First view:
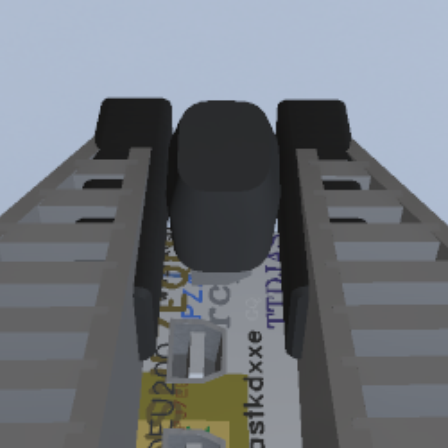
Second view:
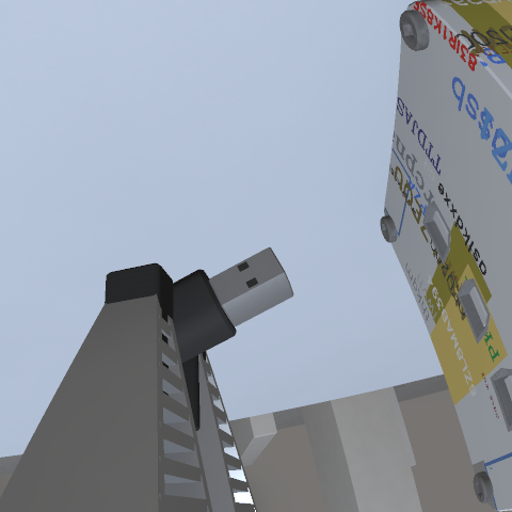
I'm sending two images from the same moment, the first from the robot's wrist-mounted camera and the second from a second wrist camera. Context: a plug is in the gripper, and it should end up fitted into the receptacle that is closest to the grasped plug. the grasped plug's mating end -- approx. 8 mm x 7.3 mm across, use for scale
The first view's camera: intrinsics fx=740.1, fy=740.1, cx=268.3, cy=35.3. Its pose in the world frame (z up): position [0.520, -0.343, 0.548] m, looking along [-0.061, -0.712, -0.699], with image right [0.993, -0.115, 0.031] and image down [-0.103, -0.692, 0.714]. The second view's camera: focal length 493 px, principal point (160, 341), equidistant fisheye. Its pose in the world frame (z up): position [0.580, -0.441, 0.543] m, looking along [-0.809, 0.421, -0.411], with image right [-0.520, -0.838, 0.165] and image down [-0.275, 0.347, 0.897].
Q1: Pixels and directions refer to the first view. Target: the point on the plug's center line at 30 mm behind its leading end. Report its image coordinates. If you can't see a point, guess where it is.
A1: (224, 152)
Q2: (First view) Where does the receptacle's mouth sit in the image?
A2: (197, 350)
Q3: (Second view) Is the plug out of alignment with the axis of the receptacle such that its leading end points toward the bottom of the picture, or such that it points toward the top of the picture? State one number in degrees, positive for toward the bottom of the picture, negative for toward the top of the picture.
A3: -11.8
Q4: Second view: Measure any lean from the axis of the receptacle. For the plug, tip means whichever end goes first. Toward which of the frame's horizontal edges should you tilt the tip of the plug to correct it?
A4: Toward the bottom edge
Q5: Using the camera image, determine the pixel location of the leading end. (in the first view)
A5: (222, 253)
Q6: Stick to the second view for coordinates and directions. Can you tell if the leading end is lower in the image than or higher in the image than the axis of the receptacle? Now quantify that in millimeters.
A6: higher, 0.7 mm
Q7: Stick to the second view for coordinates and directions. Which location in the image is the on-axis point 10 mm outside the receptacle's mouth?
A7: (389, 243)
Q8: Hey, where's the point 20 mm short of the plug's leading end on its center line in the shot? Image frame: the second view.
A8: (179, 322)
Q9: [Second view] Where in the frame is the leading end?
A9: (281, 268)
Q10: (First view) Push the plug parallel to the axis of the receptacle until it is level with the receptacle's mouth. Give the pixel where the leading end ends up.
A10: (203, 348)
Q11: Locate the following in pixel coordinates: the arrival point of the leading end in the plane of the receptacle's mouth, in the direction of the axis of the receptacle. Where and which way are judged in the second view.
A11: (438, 225)
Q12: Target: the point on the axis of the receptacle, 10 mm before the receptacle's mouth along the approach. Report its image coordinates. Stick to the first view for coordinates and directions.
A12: (202, 323)
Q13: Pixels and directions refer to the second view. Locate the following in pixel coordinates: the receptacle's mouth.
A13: (437, 229)
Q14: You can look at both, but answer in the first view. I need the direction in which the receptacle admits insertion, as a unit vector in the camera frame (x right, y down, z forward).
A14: [-0.14, 0.70, 0.70]
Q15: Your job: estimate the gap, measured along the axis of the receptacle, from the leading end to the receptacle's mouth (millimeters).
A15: 30.2 mm
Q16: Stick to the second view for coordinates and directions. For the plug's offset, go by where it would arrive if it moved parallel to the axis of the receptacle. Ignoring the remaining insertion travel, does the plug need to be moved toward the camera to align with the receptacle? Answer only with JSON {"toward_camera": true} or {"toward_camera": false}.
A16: {"toward_camera": false}
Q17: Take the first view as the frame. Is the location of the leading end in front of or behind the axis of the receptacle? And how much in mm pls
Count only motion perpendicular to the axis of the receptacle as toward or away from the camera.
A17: behind, 0.4 mm
